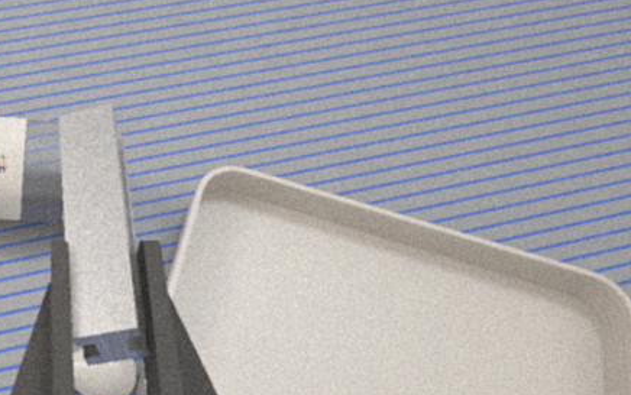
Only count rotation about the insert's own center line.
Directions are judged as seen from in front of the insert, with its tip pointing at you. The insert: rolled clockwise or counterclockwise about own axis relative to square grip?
Clockwise
